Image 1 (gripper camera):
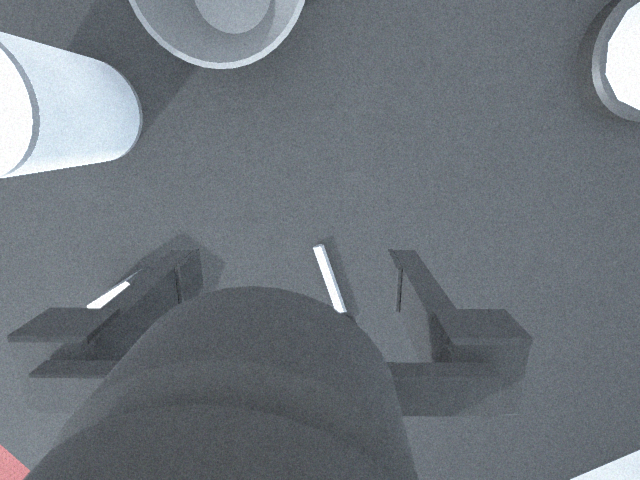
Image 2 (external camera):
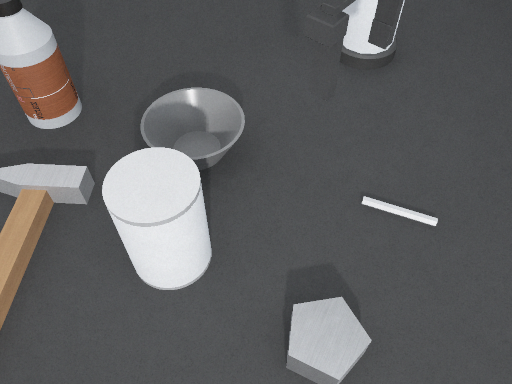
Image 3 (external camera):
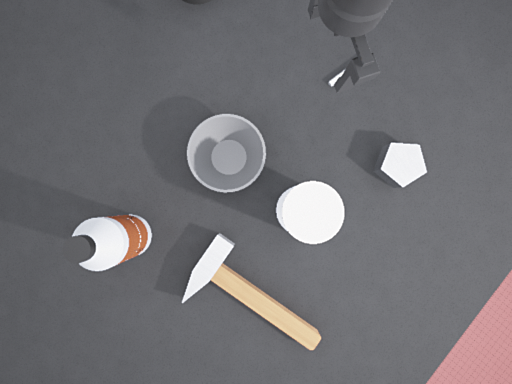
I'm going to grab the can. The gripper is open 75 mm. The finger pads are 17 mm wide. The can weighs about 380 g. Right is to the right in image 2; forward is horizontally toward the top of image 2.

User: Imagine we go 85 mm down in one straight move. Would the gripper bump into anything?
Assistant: No
